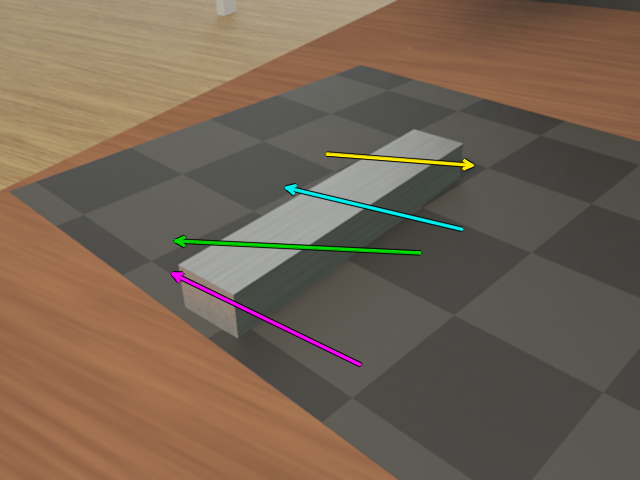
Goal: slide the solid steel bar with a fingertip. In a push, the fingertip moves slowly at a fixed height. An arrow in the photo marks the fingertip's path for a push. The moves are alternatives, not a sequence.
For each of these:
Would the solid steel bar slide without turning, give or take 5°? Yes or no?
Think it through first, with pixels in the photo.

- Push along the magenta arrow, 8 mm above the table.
Center of mass: [342, 214]
Path: [360, 364] to [173, 273]
Looking along the push, its line passes 68 mm left of the center of mass.
Pushing on the left turns it clockwise.
Answer: No

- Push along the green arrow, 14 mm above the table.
Center of mass: [342, 214]
Path: [419, 252] to [176, 240]
Looking along the push, its line passes 33 mm left of the center of mass.
Pushing on the left turns it clockwise.
Answer: No

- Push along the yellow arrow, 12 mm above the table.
Center of mass: [342, 214]
Path: [327, 154] to [472, 165]
Looking along the push, its line passes 49 mm left of the center of mass.
Pushing on the left turns it clockwise.
Answer: No
